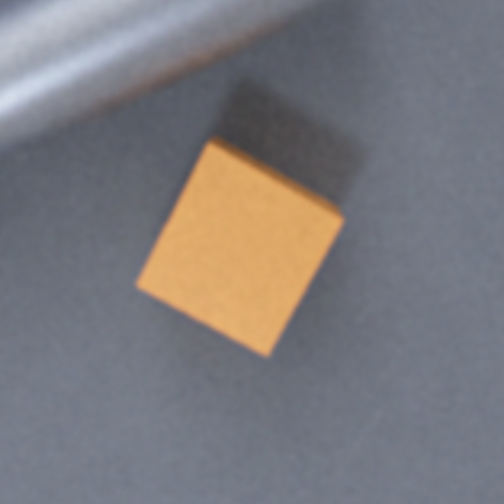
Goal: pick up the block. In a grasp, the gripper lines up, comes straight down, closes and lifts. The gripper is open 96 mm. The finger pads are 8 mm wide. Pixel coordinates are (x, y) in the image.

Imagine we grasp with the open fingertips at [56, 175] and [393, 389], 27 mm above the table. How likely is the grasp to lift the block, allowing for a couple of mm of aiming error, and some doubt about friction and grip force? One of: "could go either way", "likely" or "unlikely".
unlikely
